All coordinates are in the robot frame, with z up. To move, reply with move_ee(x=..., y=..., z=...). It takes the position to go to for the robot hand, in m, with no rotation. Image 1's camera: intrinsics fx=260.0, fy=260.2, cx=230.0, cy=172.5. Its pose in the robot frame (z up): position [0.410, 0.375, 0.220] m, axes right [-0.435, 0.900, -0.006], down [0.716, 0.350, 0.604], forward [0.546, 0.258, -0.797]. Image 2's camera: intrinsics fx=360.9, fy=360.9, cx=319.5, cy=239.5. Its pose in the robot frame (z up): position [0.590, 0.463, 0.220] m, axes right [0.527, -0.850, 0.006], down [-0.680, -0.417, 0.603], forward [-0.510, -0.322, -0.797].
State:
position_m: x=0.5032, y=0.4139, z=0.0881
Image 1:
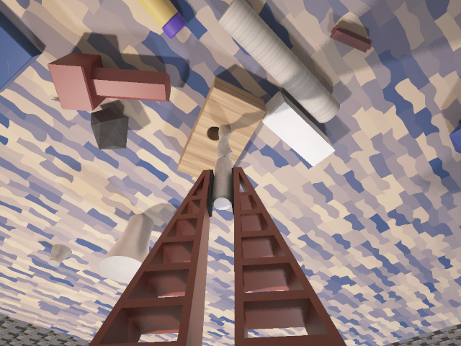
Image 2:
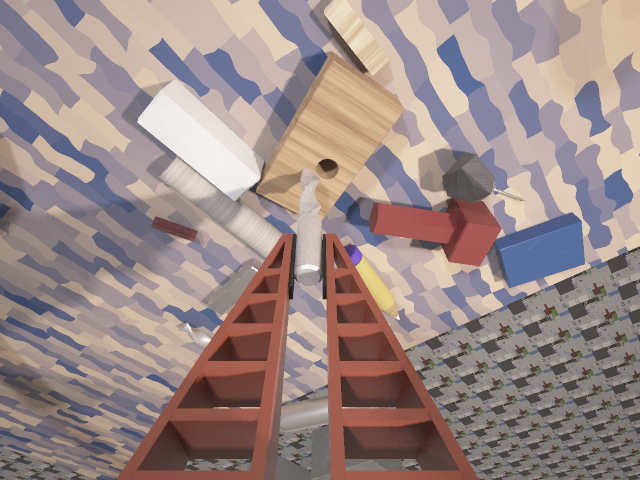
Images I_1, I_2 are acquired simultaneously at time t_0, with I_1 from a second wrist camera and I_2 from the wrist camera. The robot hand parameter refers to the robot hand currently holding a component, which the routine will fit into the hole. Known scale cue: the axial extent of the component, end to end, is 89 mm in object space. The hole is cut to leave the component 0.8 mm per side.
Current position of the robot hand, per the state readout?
x=0.5032, y=0.4139, z=0.0881
